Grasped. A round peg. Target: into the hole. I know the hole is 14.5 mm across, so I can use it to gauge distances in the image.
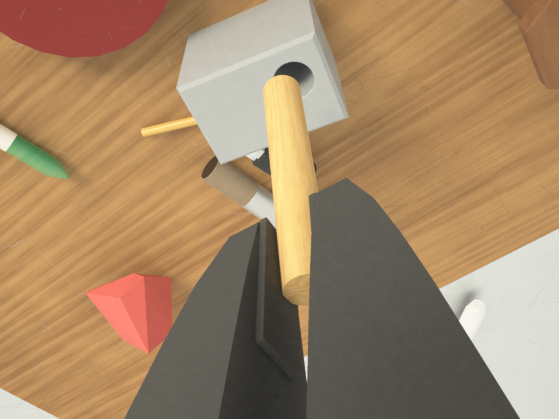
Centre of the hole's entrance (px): [293, 81]
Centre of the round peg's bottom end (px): [281, 91]
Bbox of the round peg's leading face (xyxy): [263, 75, 300, 106]
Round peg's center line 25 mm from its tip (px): [288, 141]
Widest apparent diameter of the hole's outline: 41 px
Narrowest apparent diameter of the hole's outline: 37 px
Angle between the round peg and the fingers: 11°
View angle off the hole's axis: 27°
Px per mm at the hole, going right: 2.8
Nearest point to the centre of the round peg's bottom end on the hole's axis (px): [297, 117]
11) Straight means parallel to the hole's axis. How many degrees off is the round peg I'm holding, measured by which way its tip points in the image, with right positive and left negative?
-2°
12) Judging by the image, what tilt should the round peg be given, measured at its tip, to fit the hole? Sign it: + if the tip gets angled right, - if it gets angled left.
2°
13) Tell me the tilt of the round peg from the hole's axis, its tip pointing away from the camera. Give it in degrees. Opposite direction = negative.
-7
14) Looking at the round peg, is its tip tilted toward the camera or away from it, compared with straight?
toward
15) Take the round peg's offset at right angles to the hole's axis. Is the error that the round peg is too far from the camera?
No
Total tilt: 7°
